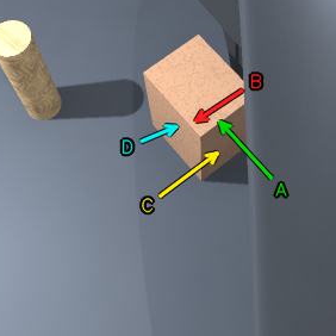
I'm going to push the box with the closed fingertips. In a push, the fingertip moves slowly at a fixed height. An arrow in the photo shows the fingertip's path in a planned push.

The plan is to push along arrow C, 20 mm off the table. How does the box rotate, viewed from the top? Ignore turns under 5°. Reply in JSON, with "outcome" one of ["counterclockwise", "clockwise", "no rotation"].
{"outcome": "counterclockwise"}
